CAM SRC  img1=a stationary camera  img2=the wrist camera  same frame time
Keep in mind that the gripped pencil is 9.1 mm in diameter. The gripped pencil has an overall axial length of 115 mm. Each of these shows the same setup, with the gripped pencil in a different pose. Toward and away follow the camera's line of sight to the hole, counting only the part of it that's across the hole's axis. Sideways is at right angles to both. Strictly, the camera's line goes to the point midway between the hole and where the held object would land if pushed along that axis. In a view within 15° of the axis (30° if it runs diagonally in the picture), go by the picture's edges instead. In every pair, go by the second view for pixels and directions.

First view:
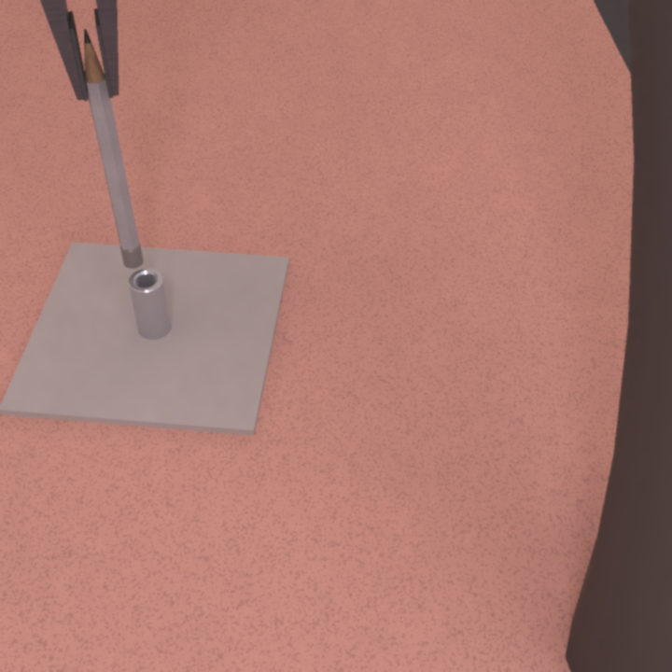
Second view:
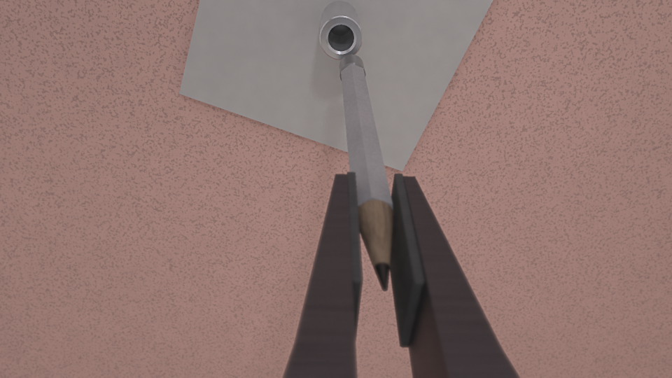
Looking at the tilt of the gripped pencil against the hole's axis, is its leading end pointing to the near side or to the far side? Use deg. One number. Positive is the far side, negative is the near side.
-1
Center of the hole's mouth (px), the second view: (341, 38)
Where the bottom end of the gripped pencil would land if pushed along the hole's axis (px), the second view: (351, 63)

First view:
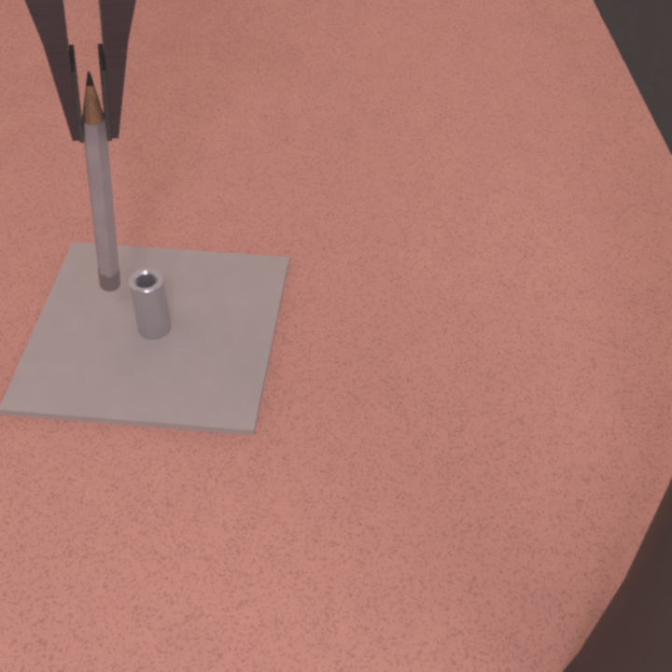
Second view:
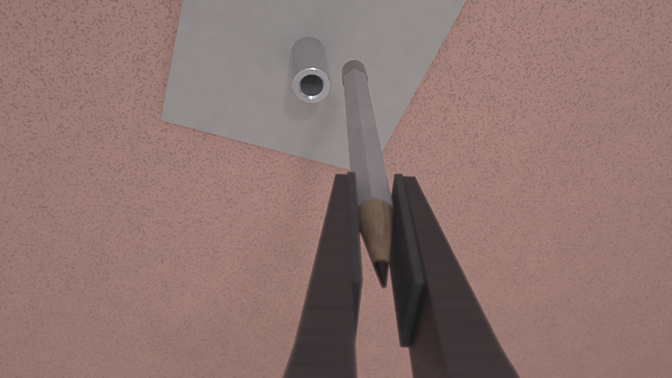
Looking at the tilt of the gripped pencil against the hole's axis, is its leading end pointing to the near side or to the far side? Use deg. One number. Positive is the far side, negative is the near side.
10
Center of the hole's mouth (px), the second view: (311, 86)
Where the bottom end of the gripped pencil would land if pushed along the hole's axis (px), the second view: (350, 58)

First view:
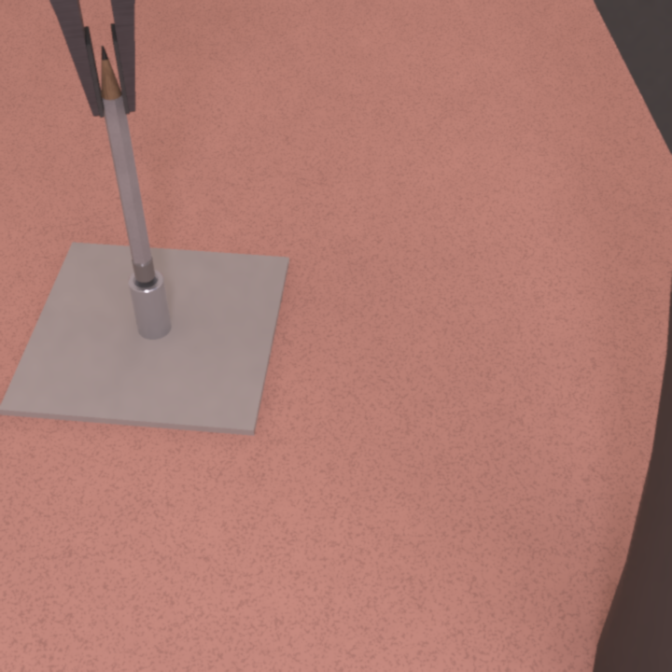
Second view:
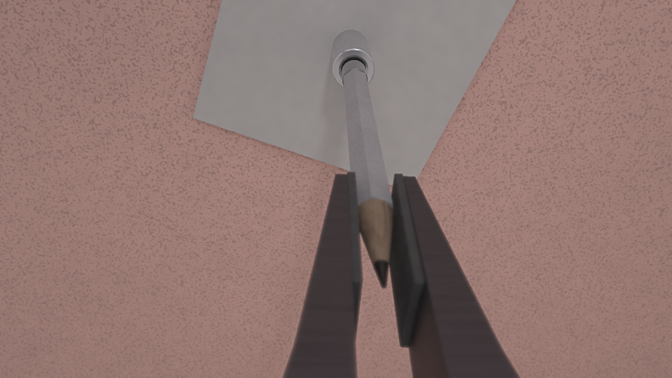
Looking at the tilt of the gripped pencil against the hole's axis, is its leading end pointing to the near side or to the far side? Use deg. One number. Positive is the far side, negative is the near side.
0
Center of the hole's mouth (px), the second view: (353, 70)
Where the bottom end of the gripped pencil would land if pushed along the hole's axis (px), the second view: (353, 70)

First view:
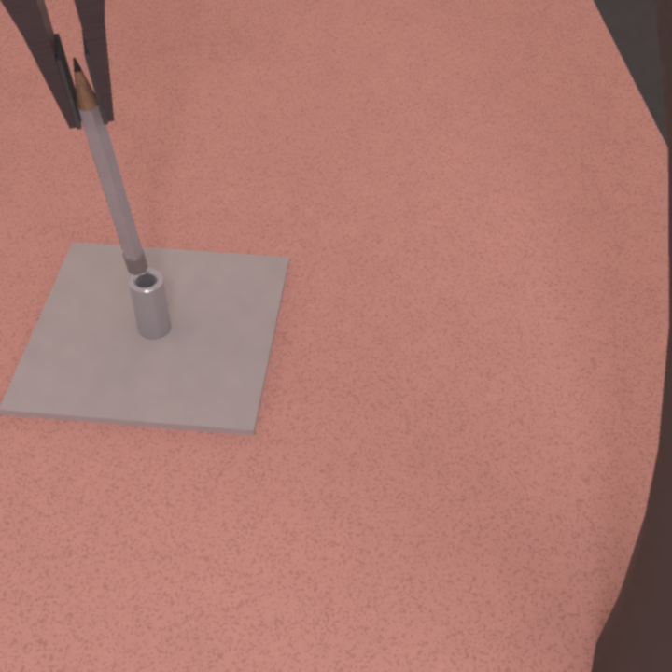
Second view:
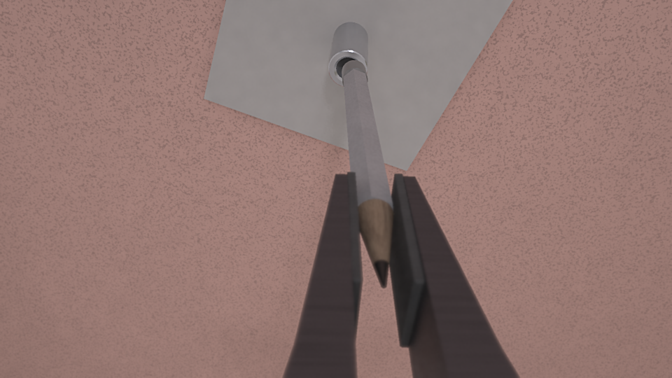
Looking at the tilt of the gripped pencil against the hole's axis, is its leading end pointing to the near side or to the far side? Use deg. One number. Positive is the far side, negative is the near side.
8
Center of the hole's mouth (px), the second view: (347, 69)
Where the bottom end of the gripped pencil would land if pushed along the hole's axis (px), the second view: (354, 58)

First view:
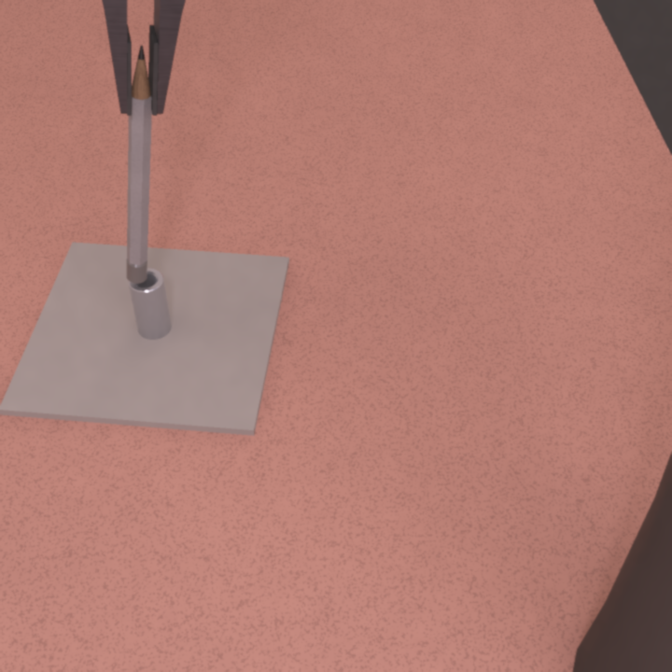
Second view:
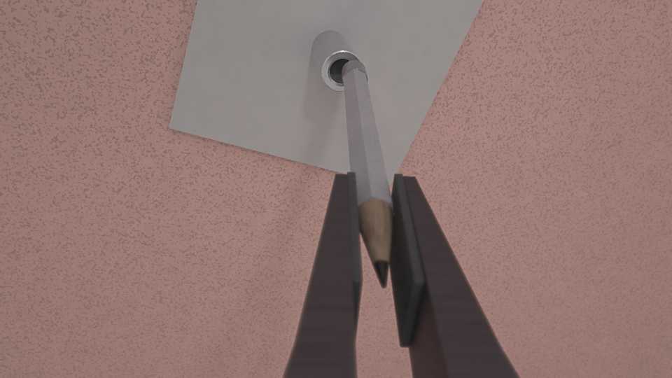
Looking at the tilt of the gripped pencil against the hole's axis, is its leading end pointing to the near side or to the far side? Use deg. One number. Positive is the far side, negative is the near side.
5
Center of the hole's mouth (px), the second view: (342, 71)
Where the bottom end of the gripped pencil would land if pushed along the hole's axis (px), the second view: (352, 69)

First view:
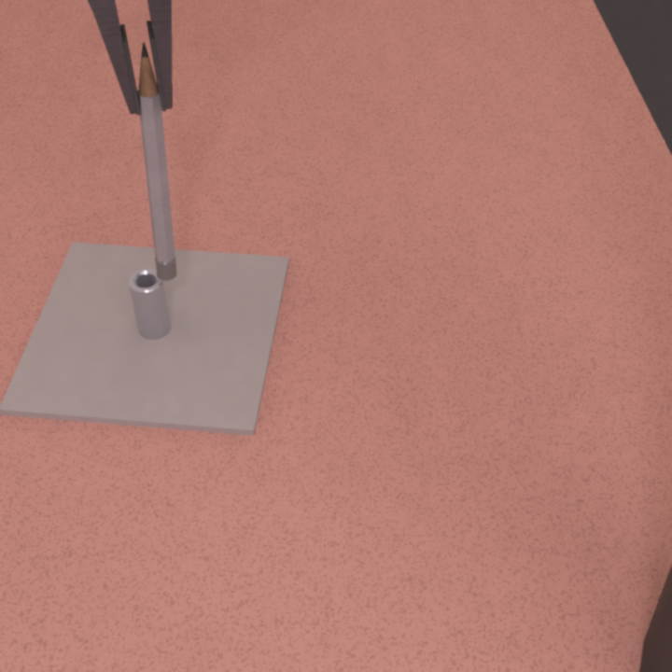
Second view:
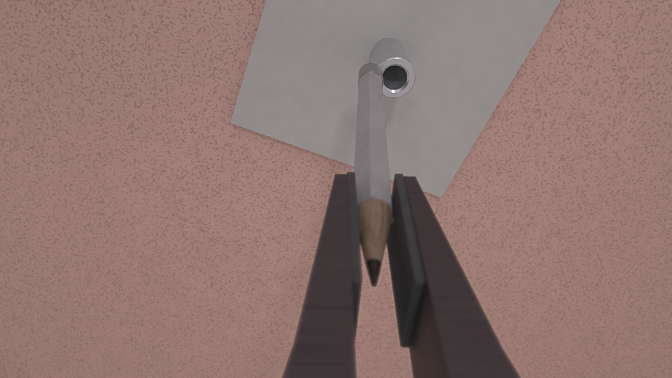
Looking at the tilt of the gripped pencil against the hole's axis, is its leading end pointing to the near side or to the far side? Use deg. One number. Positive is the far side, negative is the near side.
1
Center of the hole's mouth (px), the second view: (394, 78)
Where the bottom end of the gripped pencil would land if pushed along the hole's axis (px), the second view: (370, 72)
